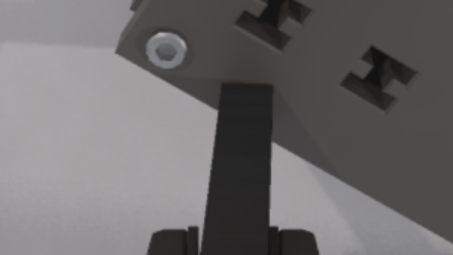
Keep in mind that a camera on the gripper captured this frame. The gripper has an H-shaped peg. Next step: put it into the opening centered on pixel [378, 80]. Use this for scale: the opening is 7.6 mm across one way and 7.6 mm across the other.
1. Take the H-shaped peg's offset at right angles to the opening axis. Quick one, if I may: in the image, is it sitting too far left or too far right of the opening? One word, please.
left
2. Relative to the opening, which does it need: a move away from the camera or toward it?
toward
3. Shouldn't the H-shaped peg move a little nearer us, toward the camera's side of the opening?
Yes
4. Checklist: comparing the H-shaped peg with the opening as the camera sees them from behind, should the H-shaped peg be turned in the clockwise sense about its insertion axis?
Yes
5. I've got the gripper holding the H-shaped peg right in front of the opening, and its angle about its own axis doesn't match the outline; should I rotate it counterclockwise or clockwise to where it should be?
Rotate it 32.2° clockwise.
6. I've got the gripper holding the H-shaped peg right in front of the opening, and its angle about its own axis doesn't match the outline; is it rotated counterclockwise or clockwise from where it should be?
It's rotated 32.2° counterclockwise from where it should be.
